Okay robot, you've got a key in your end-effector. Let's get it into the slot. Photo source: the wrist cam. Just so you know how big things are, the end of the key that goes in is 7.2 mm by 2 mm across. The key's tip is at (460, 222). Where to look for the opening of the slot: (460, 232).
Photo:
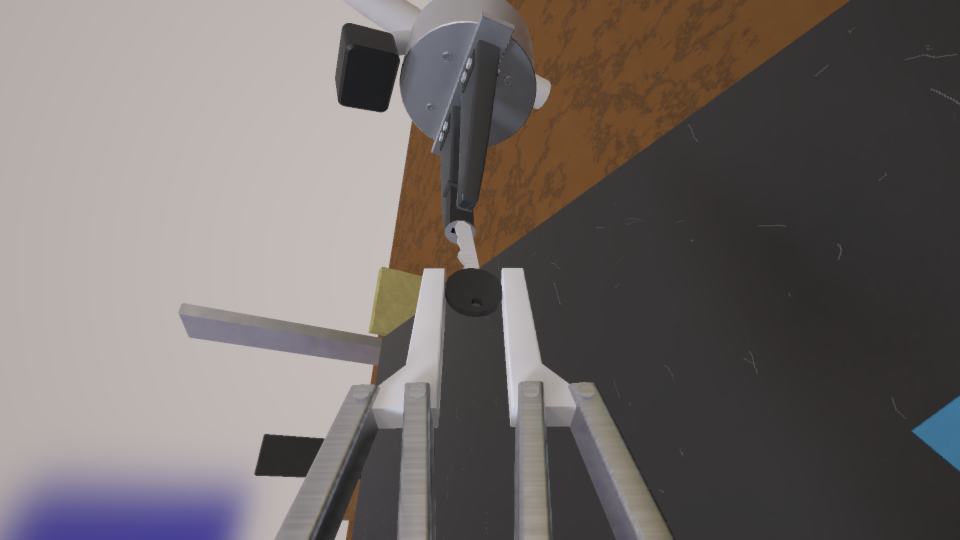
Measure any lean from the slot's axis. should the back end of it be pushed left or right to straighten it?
left
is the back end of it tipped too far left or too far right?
right
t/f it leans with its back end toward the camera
false
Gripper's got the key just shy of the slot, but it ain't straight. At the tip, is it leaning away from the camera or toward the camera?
Toward
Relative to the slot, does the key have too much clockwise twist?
No.
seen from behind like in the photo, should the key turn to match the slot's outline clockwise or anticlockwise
clockwise
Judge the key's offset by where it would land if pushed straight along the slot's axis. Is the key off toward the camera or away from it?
toward
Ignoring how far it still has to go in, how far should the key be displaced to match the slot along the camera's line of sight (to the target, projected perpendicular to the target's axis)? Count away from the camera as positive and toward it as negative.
+6.5 mm
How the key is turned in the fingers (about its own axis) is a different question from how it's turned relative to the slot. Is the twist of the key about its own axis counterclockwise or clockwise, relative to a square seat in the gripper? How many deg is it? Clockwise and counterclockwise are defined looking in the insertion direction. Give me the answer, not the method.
clockwise, 7°
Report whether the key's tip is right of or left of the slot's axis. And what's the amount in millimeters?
right, 0.3 mm
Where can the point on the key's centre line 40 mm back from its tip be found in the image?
(474, 295)
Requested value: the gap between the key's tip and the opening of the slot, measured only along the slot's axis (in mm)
1.7 mm
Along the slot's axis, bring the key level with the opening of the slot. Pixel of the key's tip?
(460, 220)
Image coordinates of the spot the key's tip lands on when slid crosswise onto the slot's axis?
(460, 234)
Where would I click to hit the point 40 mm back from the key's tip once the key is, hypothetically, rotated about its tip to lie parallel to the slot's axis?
(461, 292)
